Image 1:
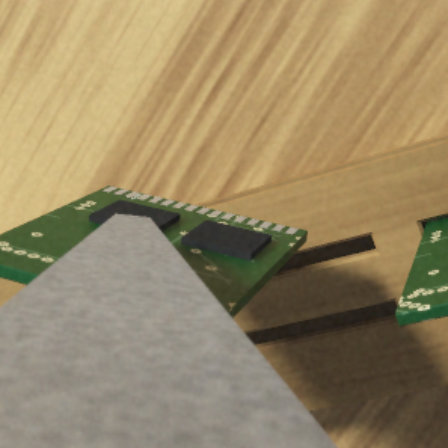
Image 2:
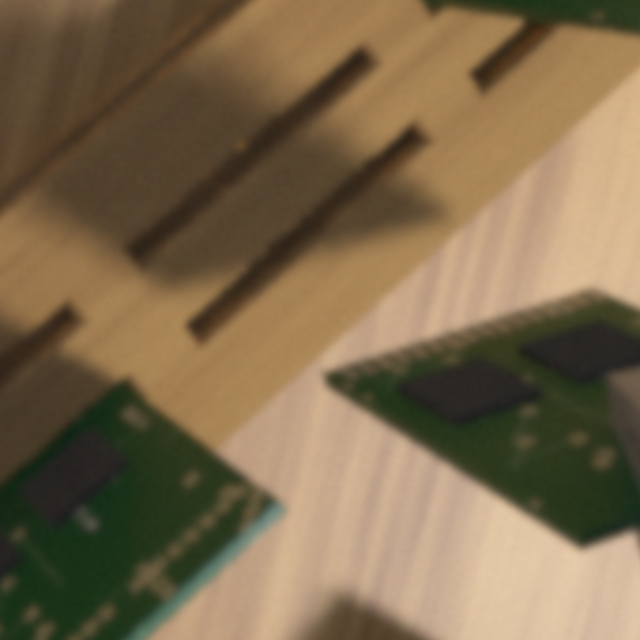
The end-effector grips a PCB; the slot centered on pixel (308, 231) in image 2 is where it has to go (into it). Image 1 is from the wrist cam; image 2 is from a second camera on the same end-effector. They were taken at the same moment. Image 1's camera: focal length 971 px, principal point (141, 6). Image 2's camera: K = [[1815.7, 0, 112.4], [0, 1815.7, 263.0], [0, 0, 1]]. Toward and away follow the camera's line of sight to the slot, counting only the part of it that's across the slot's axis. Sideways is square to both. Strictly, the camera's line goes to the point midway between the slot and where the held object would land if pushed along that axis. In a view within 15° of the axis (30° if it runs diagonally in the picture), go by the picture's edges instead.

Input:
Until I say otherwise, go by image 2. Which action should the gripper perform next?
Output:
Tilt the PCB's tail end 3° closer to the camera, pivoting on its leading end. Twist it 27° counterclockwise, as seen from its tail end. Shift the PCB 4 mm up in the image and 14 mm closer to the camera. Then guide it straight in.
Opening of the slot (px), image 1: (275, 268)
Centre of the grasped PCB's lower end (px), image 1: (203, 211)
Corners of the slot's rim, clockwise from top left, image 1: (182, 282), (370, 235), (376, 252), (187, 298)
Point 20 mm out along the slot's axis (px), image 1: (243, 311)
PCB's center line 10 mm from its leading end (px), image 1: (181, 226)
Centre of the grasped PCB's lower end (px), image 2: (460, 334)
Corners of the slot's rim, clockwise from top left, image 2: (184, 325), (415, 120), (428, 139), (198, 344)
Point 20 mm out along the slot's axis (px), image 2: (397, 269)
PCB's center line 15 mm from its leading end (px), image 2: (543, 377)
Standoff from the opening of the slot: 13 mm
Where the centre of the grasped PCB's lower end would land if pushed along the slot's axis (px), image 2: (399, 306)
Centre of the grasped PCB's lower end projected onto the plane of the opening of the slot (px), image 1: (228, 191)
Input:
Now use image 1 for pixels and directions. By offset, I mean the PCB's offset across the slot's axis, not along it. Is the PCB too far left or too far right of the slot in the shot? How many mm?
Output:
Left, 8 mm
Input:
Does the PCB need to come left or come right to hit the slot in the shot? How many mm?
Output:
Right, 8 mm
